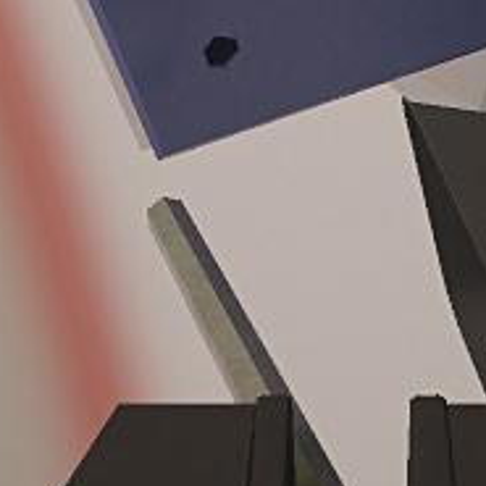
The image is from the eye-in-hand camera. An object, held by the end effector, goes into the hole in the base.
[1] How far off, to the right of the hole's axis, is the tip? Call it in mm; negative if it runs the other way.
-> -7.3
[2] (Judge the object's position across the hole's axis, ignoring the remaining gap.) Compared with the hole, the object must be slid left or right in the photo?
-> Right
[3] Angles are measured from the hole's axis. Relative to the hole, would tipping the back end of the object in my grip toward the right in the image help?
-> No
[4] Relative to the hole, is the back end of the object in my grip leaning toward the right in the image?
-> Yes
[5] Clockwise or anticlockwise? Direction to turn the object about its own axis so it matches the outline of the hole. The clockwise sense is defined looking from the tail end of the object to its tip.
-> anticlockwise
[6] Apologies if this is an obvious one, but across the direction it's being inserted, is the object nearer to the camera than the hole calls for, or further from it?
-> further
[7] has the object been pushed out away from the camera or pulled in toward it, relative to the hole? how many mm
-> pushed out away from the camera, 8.1 mm
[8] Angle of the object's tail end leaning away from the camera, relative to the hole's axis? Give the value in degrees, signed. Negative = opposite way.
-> -3
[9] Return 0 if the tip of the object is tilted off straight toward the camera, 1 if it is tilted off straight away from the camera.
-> 1
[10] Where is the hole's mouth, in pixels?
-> (222, 52)
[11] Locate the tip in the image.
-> (164, 212)
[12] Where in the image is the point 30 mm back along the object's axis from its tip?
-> (299, 466)
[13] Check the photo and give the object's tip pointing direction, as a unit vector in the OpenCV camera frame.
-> [-0.42, -0.34, 0.84]
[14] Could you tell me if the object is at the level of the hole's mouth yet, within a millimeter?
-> no
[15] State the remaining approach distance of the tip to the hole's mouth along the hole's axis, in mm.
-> 12.0 mm
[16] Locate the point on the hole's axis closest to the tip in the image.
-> (237, 120)
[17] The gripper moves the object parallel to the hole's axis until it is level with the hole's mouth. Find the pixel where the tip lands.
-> (157, 136)
